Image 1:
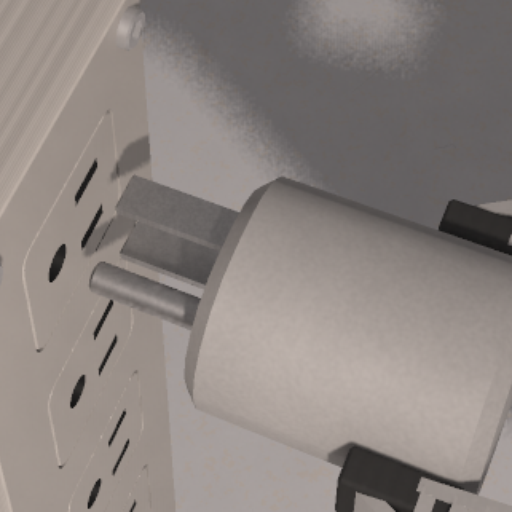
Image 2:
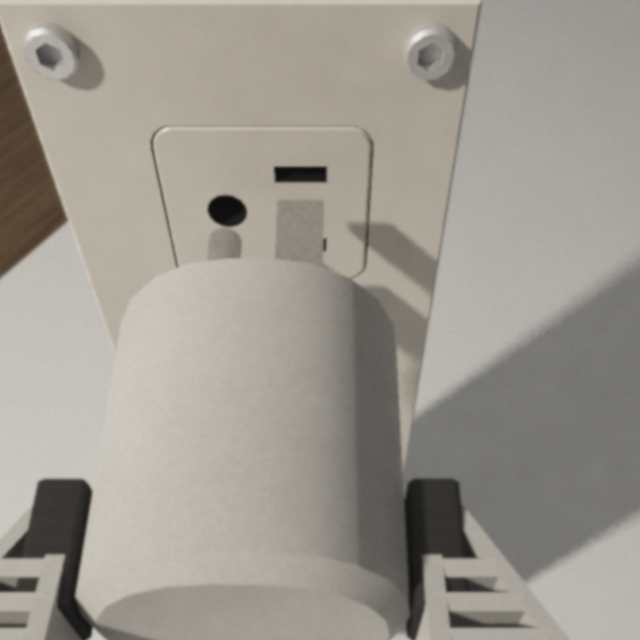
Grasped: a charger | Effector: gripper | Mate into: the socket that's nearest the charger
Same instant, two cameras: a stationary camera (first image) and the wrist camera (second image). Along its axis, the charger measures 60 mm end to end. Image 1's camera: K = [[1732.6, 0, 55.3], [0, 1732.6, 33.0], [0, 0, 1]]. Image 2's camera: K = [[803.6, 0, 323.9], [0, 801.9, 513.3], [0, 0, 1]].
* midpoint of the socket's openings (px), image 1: [74, 231]
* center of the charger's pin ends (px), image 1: [111, 243]
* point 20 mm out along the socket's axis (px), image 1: [198, 277]
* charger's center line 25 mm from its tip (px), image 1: [269, 302]
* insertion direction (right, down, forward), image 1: [-0.90, -0.30, 0.33]
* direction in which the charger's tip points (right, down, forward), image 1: [-0.90, -0.30, 0.33]
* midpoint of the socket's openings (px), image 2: [267, 211]
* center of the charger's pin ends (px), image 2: [266, 238]
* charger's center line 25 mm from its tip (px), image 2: [258, 376]
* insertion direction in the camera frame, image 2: [0.00, -0.87, 0.48]
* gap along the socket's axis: 6.0 mm
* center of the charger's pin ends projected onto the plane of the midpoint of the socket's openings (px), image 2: [267, 209]
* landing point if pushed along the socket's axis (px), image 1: [74, 230]
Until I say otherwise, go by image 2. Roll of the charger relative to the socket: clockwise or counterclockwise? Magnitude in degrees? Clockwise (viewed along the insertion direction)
0 degrees
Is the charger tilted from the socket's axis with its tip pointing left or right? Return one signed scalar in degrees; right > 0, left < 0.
0
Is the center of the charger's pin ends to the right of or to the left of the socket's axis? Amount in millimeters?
0.1 mm right
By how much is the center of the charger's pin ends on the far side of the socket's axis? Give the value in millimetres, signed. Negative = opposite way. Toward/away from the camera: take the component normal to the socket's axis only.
-0.3
